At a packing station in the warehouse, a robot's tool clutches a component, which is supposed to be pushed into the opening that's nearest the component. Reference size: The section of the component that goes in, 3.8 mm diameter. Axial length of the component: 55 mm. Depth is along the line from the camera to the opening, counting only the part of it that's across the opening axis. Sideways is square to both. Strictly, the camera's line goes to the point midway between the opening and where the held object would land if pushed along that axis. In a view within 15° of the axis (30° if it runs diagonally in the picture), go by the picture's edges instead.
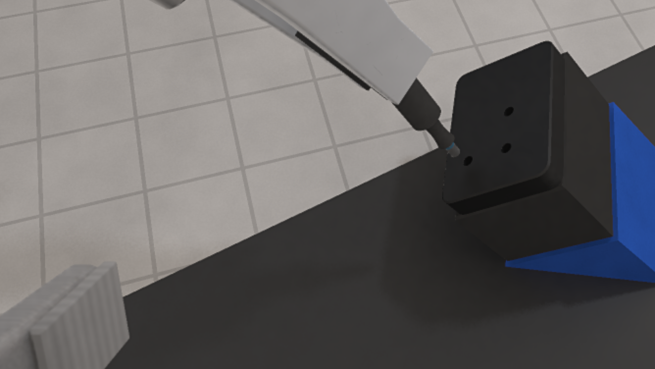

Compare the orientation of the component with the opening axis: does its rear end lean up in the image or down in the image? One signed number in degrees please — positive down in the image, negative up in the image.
-7
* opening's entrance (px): (467, 160)
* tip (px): (455, 153)
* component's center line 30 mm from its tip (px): (412, 100)
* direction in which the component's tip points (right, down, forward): [0.49, 0.58, 0.65]
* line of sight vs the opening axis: 50 deg
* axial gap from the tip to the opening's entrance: 7.7 mm
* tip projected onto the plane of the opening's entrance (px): (467, 163)
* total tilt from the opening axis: 7 deg
